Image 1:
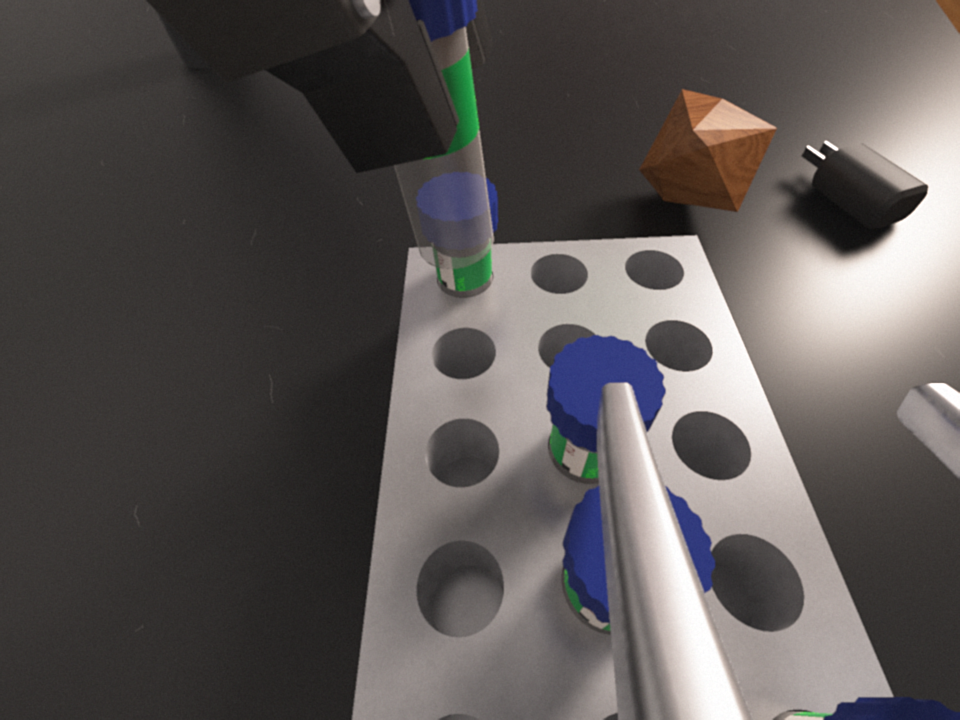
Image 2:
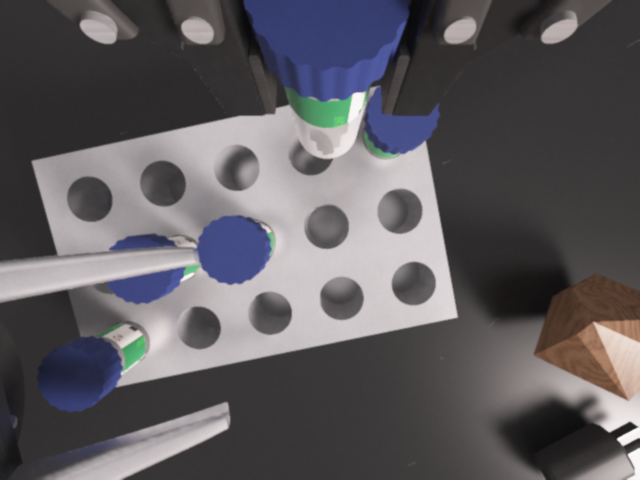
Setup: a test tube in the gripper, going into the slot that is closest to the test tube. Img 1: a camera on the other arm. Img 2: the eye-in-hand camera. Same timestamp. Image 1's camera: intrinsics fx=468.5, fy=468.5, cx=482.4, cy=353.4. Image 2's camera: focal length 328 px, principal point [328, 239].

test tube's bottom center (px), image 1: [456, 245]
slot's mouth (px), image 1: [463, 352]
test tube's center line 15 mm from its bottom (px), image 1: [447, 201]
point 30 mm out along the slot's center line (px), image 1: [456, 293]
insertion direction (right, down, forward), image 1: [0.05, 0.59, 0.81]
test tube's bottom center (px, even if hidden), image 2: [327, 129]
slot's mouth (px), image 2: [310, 152]
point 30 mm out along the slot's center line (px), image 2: [306, 138]
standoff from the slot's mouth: 41.7 mm
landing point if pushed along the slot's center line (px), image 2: [327, 150]
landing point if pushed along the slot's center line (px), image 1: [467, 334]

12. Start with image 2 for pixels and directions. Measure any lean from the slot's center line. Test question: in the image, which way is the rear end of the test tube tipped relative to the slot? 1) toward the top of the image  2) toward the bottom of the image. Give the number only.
1

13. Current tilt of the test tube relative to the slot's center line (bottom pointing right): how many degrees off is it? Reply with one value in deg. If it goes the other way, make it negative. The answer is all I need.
0

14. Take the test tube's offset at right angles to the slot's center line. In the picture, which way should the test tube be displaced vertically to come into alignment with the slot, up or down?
Down

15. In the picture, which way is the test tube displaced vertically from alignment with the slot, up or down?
Up

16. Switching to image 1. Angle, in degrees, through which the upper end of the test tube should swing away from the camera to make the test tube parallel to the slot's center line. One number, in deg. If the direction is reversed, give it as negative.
-2
